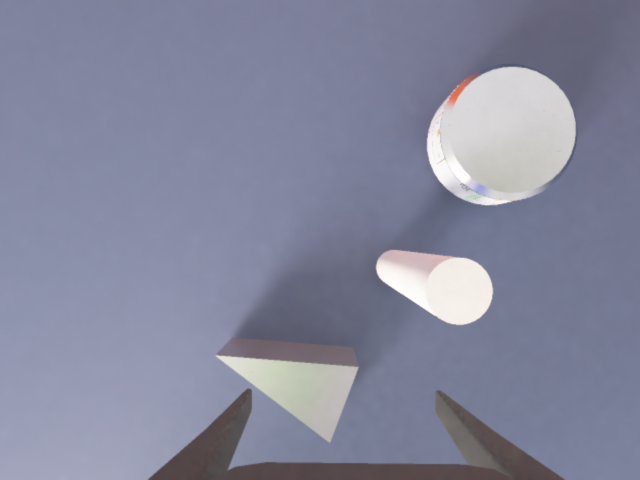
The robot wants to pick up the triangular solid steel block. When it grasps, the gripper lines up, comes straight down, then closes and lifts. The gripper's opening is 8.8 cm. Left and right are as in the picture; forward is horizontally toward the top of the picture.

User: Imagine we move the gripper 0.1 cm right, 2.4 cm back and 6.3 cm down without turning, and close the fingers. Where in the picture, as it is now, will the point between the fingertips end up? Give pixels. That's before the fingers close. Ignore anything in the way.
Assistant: (339, 393)

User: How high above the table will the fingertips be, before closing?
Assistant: 1.7 cm

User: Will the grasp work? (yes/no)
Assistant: no

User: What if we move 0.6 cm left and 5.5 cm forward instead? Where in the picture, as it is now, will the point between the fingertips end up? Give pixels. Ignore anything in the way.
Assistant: (329, 285)
